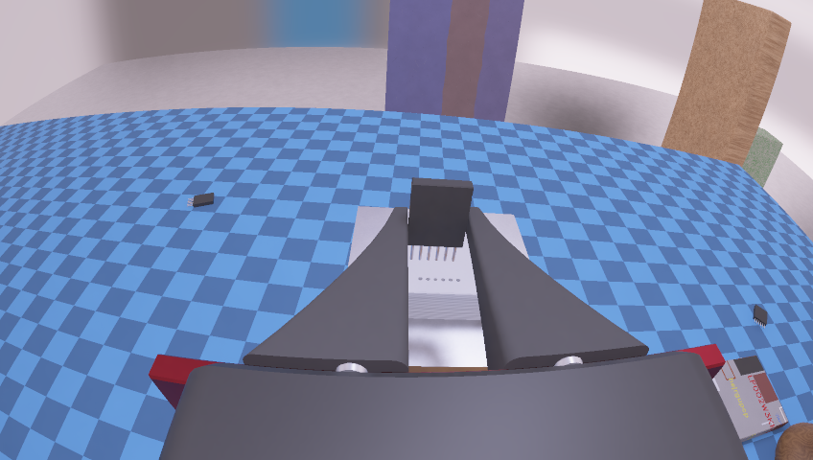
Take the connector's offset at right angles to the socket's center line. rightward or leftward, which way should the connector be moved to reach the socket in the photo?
rightward
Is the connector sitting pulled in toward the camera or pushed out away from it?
Pulled in toward the camera, 4 mm.
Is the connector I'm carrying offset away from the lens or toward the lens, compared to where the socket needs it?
It's offset toward the lens.
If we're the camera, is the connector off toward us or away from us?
toward us
